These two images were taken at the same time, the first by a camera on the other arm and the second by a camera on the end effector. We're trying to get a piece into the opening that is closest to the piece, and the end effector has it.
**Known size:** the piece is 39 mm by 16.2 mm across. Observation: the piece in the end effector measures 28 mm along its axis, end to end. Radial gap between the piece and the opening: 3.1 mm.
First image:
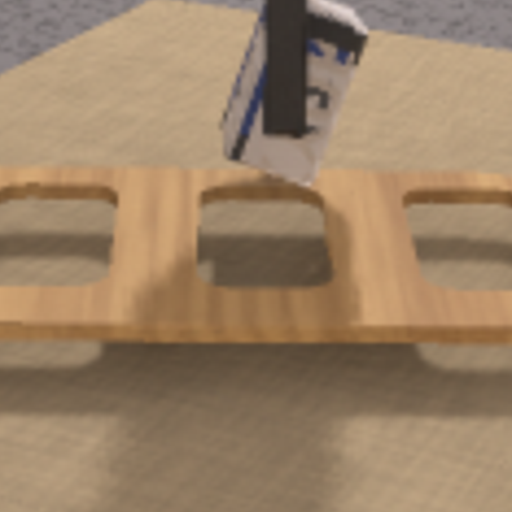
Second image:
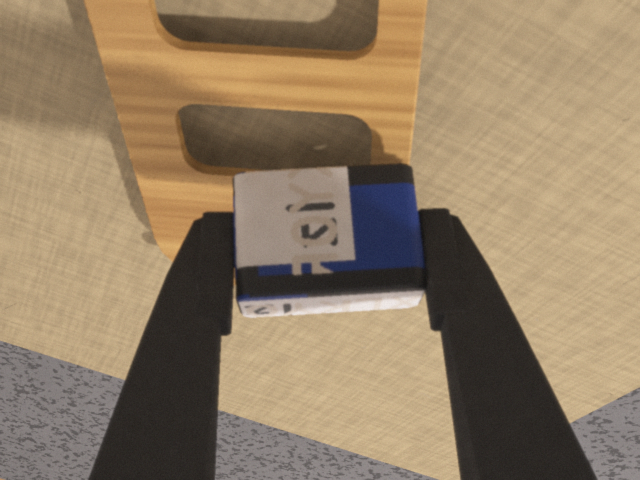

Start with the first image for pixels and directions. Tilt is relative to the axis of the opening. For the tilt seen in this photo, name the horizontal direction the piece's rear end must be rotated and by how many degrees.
Left, 18°
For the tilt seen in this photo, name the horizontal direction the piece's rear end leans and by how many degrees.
Right, 18°
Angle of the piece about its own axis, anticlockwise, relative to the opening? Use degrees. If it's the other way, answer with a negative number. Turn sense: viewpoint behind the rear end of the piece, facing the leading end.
-2
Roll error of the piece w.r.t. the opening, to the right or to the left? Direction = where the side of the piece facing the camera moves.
left
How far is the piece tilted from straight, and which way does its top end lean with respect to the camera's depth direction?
11 degrees, top end away from the camera
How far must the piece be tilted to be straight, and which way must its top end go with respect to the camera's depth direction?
11 degrees, top end toward the camera
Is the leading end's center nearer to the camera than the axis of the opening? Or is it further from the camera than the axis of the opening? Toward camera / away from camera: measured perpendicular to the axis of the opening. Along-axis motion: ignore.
further
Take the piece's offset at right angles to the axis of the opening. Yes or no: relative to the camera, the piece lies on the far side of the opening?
Yes
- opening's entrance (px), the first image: [263, 233]
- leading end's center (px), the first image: [264, 153]
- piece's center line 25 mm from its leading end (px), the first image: [312, 21]
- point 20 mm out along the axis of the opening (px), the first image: [265, 125]
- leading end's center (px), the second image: [322, 182]
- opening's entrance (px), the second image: [274, 146]
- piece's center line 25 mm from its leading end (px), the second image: [330, 289]
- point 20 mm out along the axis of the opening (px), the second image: [259, 209]
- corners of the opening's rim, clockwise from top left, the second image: [171, 102], [373, 115], [369, 186], [186, 172]
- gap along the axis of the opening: 10.1 mm
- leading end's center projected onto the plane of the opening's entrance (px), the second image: [327, 151]
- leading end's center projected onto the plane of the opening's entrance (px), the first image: [263, 206]
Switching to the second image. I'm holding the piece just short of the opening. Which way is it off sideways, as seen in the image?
Right.
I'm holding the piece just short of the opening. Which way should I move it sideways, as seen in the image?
Left.
